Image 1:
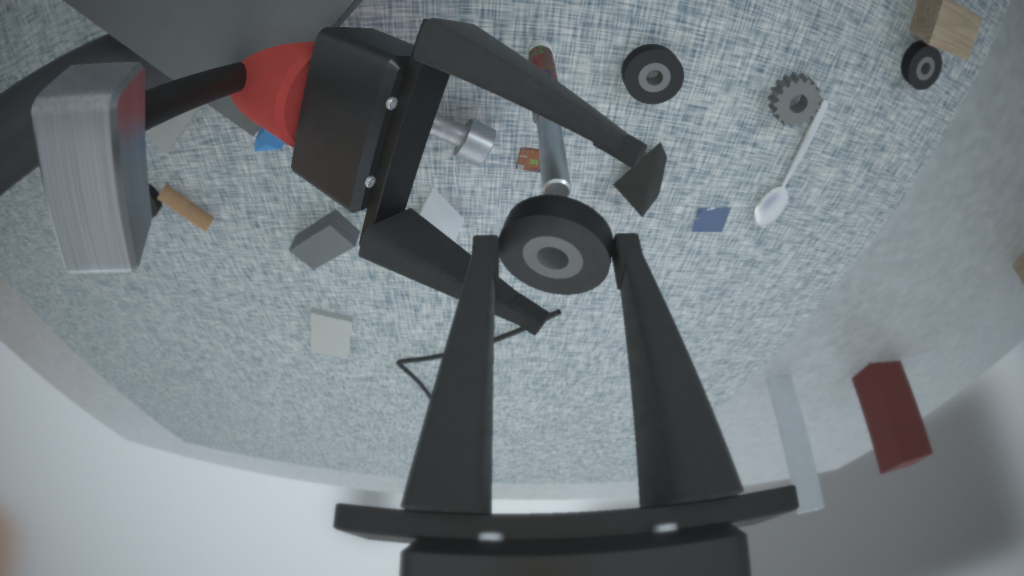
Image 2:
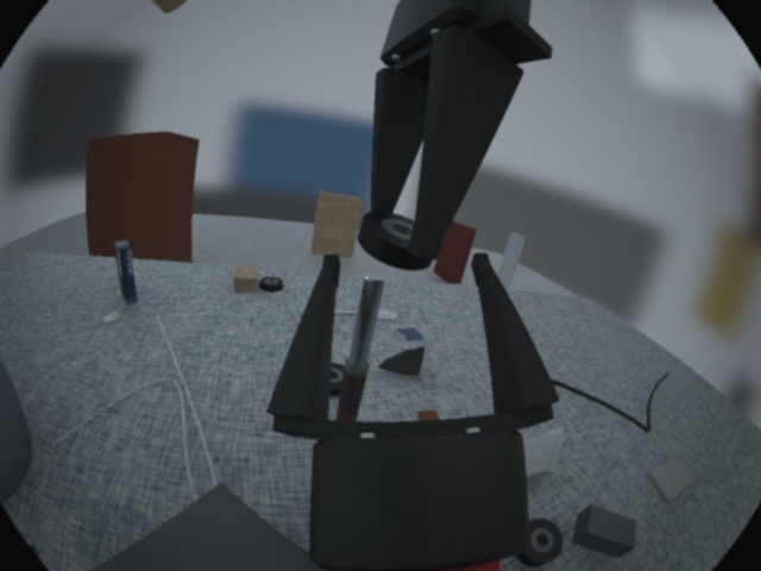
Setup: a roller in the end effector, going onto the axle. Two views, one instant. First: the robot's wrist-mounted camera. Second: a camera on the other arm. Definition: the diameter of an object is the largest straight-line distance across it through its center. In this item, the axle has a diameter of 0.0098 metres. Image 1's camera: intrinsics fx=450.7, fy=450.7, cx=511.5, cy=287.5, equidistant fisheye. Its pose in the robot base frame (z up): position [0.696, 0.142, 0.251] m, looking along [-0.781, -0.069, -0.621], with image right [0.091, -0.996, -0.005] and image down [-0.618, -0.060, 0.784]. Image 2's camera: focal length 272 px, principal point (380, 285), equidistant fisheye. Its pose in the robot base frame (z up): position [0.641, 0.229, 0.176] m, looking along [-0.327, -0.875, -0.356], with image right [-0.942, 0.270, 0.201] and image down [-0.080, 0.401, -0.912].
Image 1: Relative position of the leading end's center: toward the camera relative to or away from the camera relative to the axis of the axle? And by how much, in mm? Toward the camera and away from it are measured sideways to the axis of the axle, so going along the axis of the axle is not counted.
away, 6.6 mm
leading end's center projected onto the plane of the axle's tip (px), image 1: (556, 206)
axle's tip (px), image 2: (375, 276)
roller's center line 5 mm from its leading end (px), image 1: (555, 247)
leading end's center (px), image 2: (394, 248)
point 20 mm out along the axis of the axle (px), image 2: (384, 233)
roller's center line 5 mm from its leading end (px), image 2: (398, 238)
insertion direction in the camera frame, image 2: [-0.20, 0.91, 0.36]
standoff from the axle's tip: 14.0 mm
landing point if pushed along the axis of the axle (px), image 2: (388, 277)
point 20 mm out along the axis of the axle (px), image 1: (561, 234)
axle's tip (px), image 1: (556, 191)
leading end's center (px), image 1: (559, 235)
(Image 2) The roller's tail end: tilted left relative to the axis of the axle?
no
